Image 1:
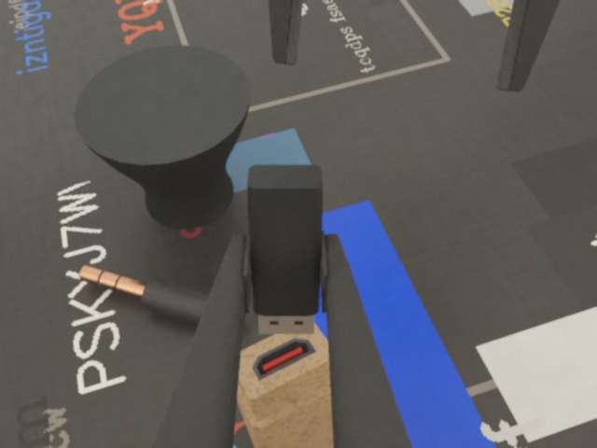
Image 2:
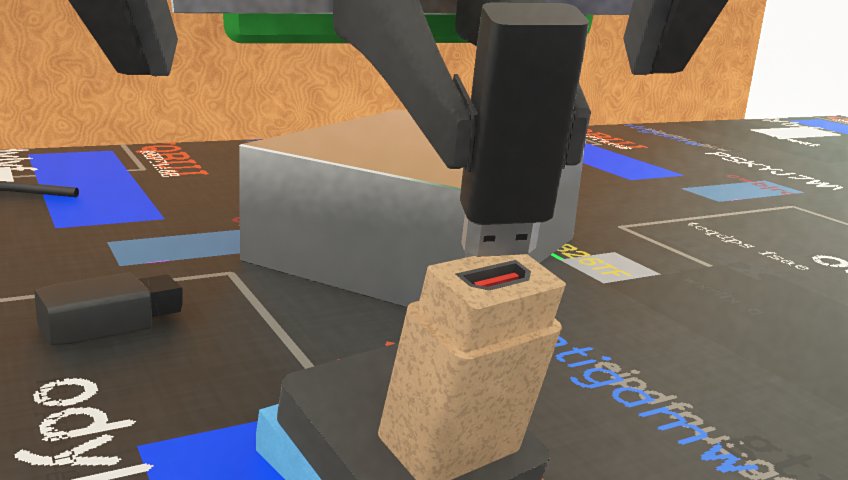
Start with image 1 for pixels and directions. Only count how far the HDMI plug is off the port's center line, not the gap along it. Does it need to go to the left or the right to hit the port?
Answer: left
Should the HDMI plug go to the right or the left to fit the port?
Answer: It should go to the left.
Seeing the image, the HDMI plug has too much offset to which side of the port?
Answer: The right
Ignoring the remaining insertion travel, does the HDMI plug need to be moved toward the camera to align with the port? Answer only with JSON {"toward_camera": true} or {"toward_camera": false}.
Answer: {"toward_camera": true}
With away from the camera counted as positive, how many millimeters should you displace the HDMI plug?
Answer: -2.3 mm
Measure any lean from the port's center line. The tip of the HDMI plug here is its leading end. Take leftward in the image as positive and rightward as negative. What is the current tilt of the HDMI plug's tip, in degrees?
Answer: 10°
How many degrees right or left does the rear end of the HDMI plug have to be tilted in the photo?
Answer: 10° left.
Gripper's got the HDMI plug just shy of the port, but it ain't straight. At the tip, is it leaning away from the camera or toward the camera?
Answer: Toward
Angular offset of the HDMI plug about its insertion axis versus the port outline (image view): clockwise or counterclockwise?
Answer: clockwise
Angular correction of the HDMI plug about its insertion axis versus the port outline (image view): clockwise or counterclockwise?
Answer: counterclockwise
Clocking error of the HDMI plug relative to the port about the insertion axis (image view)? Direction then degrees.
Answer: CW 26 deg
